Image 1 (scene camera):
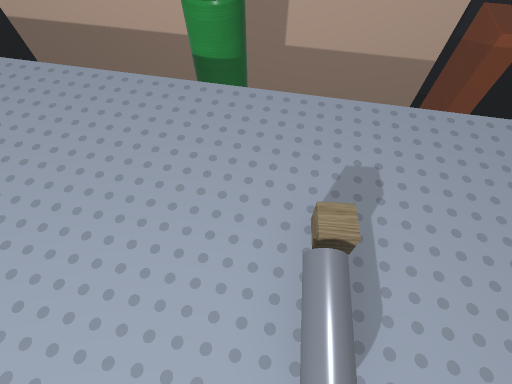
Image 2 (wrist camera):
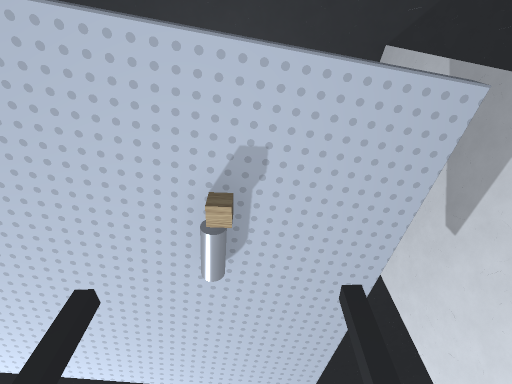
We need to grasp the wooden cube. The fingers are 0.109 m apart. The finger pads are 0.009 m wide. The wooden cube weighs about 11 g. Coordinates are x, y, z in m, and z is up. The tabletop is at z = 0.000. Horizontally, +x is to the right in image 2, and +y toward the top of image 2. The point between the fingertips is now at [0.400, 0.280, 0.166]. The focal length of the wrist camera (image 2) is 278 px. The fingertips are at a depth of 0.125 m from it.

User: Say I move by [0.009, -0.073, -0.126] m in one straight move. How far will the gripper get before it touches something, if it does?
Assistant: All the way

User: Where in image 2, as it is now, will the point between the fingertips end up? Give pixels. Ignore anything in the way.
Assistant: [247, 233]

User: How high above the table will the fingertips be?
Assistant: 0.040 m
